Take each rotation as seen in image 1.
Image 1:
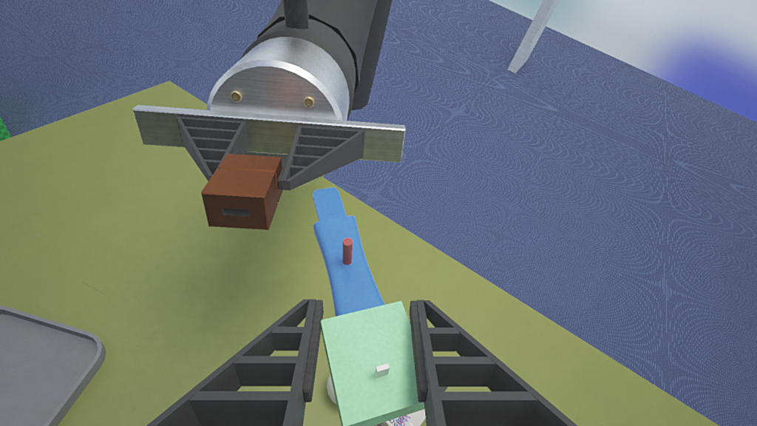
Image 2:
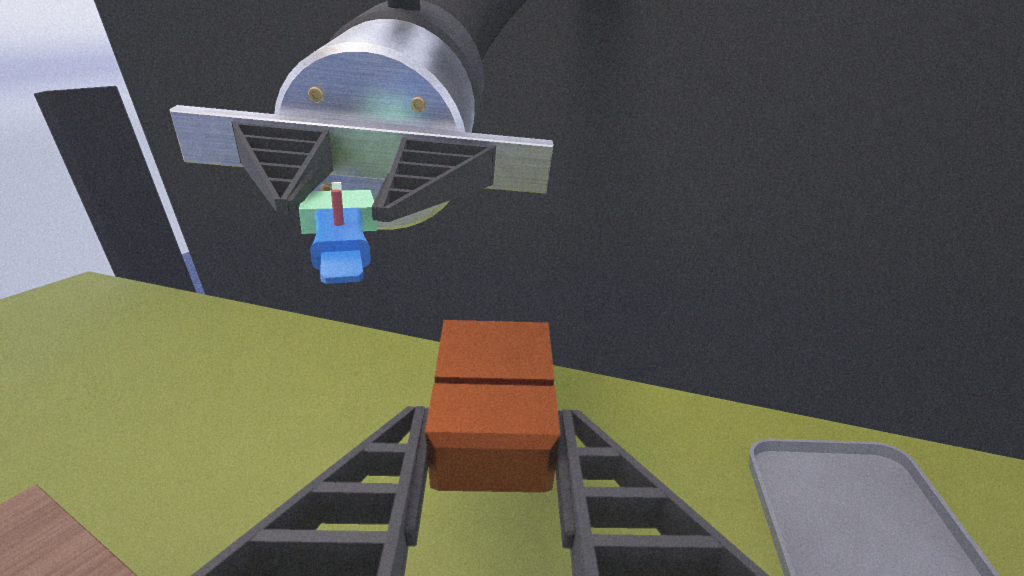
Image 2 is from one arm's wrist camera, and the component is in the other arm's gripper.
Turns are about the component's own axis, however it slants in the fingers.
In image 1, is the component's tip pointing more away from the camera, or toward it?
away

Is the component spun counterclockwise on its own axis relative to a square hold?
no

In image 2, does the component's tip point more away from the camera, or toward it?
toward
